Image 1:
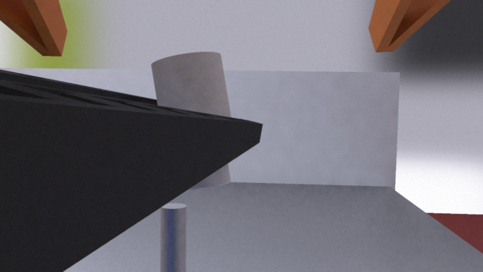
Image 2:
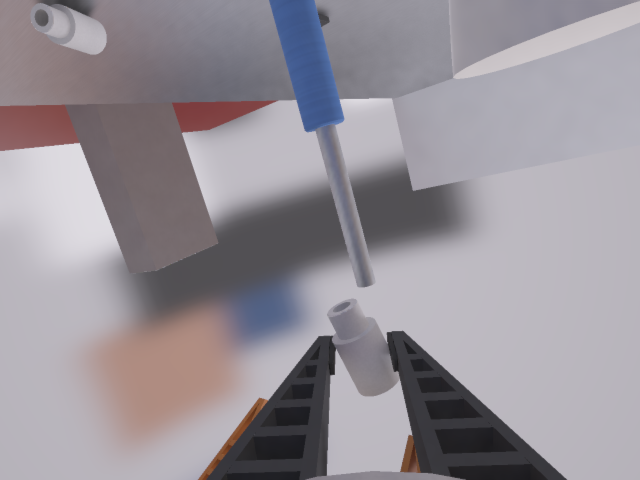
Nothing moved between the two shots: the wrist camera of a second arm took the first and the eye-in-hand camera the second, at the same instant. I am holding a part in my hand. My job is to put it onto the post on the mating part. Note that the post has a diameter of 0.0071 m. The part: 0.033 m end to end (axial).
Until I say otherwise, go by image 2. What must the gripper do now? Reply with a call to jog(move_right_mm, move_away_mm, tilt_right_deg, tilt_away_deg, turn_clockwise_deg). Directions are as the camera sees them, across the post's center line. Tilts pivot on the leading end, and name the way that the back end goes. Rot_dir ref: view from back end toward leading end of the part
jog(11.2, -0.7, -11, 2, 0)
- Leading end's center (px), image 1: [207, 186]
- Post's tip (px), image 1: [173, 205]
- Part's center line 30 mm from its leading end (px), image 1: [188, 72]
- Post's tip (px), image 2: [366, 283]
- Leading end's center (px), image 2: [341, 306]
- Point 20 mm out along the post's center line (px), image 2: [379, 332]
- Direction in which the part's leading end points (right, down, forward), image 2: [-0.45, -0.88, -0.13]
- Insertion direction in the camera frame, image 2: [-0.27, -0.95, -0.19]
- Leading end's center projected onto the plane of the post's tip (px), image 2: [337, 290]
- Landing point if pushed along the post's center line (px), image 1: [206, 211]
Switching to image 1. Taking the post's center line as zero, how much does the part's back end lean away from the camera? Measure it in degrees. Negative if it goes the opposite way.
6
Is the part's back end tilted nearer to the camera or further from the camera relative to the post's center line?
Further
